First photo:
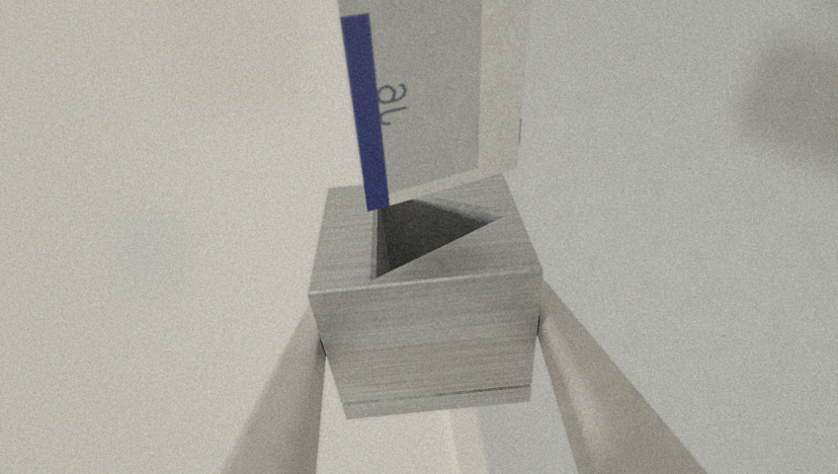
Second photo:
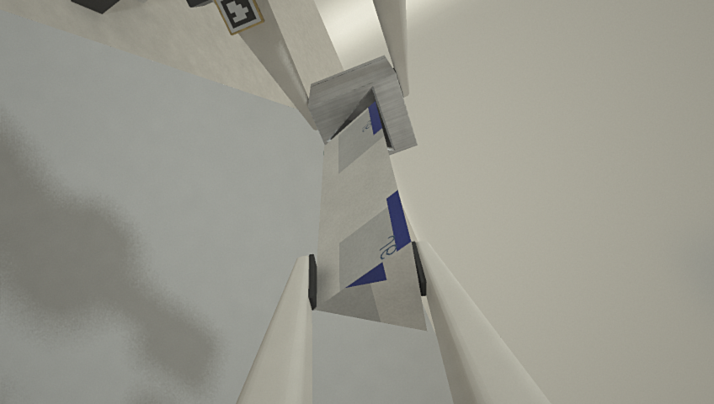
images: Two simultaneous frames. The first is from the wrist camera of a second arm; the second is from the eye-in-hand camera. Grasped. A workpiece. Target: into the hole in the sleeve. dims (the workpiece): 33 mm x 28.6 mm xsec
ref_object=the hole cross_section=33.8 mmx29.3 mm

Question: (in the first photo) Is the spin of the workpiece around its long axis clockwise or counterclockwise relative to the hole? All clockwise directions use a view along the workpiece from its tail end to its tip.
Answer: clockwise
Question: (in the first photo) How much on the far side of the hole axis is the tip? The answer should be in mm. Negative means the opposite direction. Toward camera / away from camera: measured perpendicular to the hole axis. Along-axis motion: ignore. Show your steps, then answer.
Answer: The first photo: tip at (425, 169), hole at (419, 221)
The second photo: tip at (362, 137), hole at (365, 127)
Let g be the gap along the axis, d the offset away from the first photo's camera, and s the offset to the right in the first photo
s ≈ 2.5 mm
In the first photo it looks 10.9 mm out along the axis: 0.82 g + 0.57 d - 0.01 s = 10.9
In the second photo it looks 4.7 mm out along the axis: 0.36 g + 0.93 d + 0.1 s = 4.7
Solving: g = 13.7 mm, d = -0.5 mm
Final answer: -0.5
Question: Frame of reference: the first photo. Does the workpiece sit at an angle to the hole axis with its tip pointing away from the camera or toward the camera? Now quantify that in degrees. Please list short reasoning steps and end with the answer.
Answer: Tip at (425, 169)
30 mm back along its center line: (417, 13)
If it were straight, that would be at (412, 14)
The difference has a component of 0.4 px away from the camera
At about 1.24 px/mm, that's 0.4 / 1.24 = 0.3 mm
Its tail end leans asin(0.3 / 30) = 1° that way, so its tip points toward the camera
Final answer: toward, 1°
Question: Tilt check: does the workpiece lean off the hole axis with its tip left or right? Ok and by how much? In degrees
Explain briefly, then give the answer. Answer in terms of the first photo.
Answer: Tip at (425, 169)
30 mm back along its center line: (417, 13)
If it were straight, that would be at (412, 14)
The difference has a component of 5.1 px right
At about 5.83 px/mm, that's 5.1 / 5.83 = 0.9 mm
Its tail end leans asin(0.9 / 30) = 2° that way, so its tip points left
Final answer: left, 2°
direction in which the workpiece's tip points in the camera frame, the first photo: [0.05, 0.81, 0.59]
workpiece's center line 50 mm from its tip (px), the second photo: (369, 190)
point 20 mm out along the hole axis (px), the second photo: (368, 142)
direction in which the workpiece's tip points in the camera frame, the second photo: [-0.04, -0.54, 0.84]
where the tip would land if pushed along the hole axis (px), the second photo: (360, 127)
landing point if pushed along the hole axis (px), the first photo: (429, 222)
